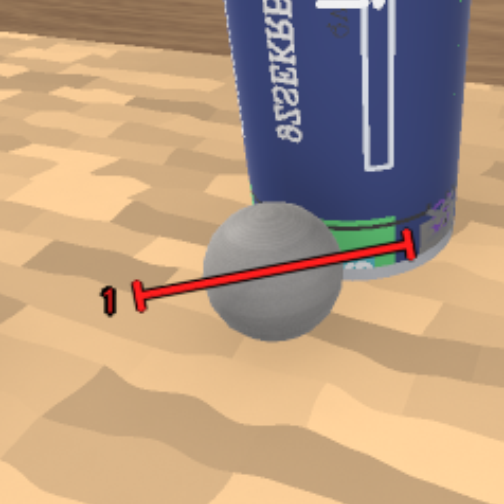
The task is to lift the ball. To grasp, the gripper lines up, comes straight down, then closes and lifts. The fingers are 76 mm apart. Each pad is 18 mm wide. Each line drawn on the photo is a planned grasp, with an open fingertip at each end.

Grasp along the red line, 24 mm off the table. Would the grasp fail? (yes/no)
no
